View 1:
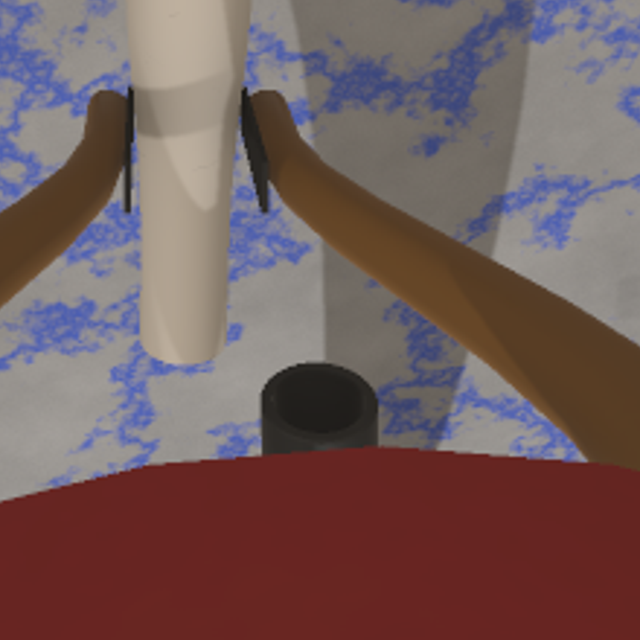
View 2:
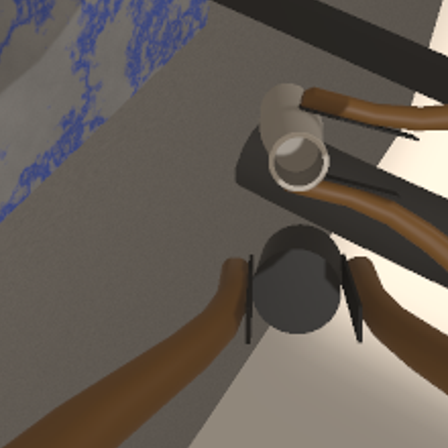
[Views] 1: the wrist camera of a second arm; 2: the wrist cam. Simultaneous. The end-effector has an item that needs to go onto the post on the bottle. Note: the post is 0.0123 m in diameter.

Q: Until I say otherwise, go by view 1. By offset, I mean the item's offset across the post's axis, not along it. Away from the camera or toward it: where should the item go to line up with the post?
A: Away from it

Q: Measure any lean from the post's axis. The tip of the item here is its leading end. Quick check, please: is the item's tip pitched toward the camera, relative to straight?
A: Yes

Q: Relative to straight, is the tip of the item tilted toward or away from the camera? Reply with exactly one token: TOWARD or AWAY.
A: TOWARD

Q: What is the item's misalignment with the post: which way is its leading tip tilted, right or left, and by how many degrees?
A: Left, 3.4 degrees

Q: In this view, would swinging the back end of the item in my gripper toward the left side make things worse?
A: No
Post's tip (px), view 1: (183, 340)
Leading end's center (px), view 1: (318, 399)
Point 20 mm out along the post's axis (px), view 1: (181, 461)
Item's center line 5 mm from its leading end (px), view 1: (319, 429)
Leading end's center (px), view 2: (301, 263)
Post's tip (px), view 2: (298, 162)
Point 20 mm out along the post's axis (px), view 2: (302, 181)
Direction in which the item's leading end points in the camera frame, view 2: [0.08, -0.20, 0.98]
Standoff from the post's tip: 5.6 mm
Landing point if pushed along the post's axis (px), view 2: (300, 255)
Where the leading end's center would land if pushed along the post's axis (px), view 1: (320, 364)

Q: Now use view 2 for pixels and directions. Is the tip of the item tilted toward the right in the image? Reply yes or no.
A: yes

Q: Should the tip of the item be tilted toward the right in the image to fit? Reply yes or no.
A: no
